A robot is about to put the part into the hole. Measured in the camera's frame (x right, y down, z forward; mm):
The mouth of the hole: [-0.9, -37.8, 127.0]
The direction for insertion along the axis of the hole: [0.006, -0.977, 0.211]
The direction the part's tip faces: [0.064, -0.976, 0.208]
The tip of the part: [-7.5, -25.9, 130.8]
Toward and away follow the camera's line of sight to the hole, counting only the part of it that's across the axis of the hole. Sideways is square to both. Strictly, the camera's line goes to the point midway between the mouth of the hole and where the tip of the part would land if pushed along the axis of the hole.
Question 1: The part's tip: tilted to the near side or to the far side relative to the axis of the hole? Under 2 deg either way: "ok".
ok
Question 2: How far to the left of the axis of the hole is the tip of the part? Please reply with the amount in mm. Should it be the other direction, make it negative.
6.3
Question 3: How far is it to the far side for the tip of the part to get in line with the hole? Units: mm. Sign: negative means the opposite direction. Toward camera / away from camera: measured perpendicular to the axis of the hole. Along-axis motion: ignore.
-6.5
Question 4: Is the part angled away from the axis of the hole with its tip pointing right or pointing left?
Right
